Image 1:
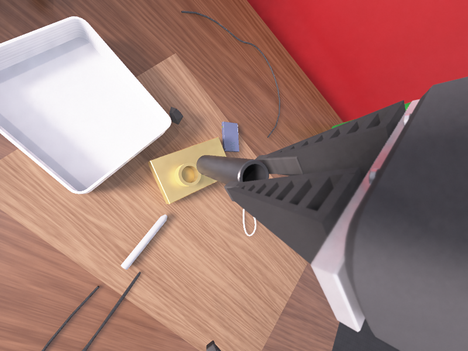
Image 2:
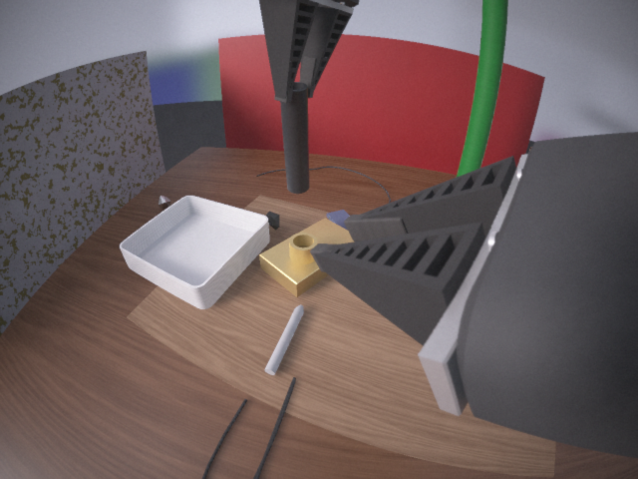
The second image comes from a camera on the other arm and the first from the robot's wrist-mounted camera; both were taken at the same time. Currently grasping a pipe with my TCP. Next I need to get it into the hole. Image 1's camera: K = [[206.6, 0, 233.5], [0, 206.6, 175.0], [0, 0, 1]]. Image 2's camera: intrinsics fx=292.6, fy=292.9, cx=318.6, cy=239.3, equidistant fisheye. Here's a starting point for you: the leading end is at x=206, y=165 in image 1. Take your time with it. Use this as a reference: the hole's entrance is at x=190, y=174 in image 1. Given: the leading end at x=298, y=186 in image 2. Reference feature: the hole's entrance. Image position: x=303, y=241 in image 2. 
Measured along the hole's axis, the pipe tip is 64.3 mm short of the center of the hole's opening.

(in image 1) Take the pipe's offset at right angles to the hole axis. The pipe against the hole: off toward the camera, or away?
toward the camera

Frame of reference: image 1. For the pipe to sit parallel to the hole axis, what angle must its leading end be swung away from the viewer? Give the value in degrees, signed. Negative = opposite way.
-9

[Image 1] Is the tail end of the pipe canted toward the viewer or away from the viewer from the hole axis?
toward

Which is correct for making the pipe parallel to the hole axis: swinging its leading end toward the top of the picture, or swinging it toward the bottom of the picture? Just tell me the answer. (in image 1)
down

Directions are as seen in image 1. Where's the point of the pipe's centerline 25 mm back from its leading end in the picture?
x=214, y=167

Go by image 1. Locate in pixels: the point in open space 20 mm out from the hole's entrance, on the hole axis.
x=195, y=172

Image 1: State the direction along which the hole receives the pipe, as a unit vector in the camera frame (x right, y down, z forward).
[-0.50, 0.08, 0.86]

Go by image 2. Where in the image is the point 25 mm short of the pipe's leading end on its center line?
x=297, y=165

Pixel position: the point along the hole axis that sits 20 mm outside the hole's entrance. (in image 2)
x=303, y=225

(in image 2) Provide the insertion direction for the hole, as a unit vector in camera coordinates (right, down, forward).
[-0.03, 0.79, 0.61]

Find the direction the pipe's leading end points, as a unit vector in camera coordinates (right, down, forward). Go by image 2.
[-0.01, 0.63, 0.78]

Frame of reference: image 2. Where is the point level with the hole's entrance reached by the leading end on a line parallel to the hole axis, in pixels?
x=298, y=239

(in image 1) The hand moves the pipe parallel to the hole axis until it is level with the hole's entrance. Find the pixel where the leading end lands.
x=187, y=171
